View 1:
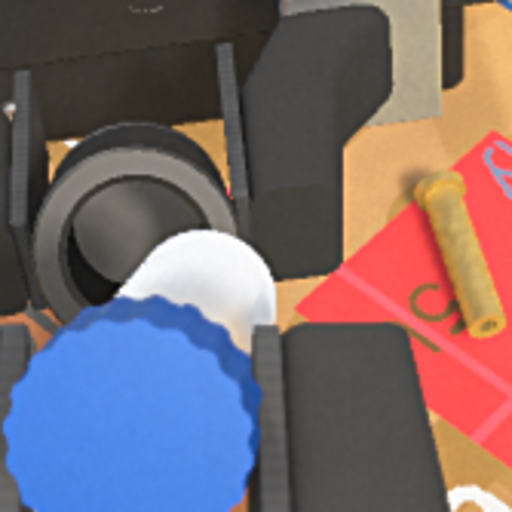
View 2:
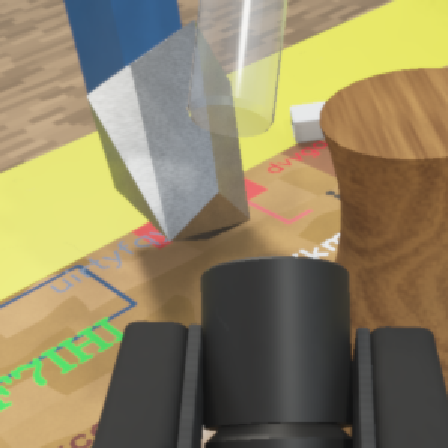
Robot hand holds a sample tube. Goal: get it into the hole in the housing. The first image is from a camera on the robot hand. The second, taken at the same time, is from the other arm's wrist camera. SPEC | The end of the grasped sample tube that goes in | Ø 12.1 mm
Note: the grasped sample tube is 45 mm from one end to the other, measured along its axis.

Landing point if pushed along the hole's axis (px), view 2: (233, 277)
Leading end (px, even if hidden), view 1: (205, 301)
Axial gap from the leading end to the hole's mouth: 21.8 mm
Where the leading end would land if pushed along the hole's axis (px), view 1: (197, 257)

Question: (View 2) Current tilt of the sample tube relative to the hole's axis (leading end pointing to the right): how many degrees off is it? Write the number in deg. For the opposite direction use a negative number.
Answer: -8

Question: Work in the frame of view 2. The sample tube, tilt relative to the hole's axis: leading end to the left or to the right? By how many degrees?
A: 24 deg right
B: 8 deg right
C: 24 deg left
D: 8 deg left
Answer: D
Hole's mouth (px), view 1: (137, 254)
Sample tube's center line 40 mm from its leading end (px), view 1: (140, 421)
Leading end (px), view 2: (230, 121)
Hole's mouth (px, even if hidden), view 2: (274, 274)
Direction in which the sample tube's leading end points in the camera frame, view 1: [0.10, -0.31, 0.94]
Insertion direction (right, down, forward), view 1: [-0.03, -0.32, 0.95]
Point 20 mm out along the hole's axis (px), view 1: (136, 293)

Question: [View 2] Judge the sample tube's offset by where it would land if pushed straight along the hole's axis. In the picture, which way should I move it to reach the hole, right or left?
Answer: right
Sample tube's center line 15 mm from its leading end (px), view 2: (242, 15)
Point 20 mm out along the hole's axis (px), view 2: (271, 130)

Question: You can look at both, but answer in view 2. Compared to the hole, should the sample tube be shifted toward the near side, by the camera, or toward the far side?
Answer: Toward the near side, 1.2 mm.

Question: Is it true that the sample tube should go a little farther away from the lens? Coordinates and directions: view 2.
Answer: No

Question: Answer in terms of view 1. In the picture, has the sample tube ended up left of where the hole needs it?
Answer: No

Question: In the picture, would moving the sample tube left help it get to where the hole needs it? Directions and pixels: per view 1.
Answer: Yes
